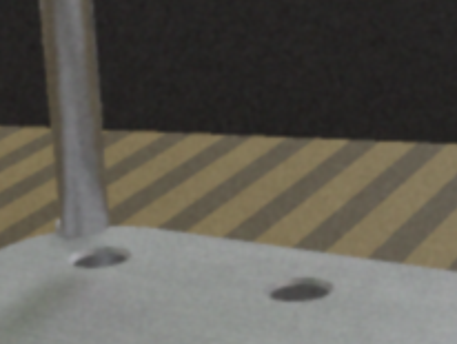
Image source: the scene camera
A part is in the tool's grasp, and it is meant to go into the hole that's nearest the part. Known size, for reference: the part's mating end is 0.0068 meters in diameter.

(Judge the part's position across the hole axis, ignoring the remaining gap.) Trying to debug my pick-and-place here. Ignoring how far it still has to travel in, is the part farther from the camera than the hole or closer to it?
Closer
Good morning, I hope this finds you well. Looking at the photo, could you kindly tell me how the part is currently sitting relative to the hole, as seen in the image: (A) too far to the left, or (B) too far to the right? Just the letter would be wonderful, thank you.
A
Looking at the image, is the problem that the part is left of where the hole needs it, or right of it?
It's left of it.
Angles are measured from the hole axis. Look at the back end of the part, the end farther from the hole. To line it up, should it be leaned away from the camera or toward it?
Away
